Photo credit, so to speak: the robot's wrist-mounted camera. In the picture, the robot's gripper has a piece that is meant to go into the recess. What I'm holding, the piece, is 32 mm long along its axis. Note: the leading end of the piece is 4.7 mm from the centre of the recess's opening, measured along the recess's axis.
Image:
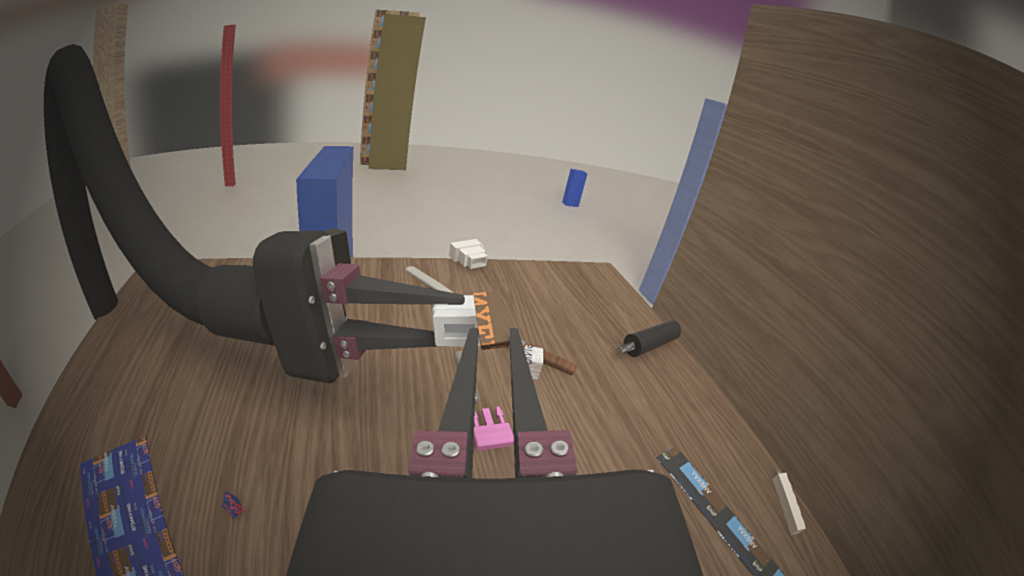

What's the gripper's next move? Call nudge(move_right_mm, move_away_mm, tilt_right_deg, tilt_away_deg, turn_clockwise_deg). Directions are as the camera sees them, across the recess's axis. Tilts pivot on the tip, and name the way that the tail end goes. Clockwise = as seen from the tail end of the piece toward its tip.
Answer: nudge(-13.3, 27.6, -11, -25, 0)
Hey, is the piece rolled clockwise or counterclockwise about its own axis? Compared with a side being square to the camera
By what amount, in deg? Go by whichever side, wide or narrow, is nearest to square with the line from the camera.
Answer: Clockwise, 6.2°
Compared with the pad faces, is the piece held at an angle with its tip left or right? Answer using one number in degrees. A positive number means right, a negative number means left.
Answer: -8.6
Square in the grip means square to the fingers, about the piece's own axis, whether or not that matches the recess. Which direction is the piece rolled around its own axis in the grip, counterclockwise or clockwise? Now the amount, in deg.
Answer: Clockwise, 1.7°
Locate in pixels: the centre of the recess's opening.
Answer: [459, 331]
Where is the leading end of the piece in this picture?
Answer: [486, 294]
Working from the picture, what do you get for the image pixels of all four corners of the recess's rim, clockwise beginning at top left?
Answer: [443, 325], [473, 324], [474, 338], [444, 338]
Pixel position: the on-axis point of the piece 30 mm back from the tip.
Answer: [494, 343]
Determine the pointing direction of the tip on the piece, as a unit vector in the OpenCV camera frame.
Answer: [-0.17, -0.77, 0.61]
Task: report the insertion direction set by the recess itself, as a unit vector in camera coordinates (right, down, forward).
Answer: [-0.05, -0.42, 0.91]
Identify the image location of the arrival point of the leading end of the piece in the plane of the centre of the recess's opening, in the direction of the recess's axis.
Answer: [486, 291]
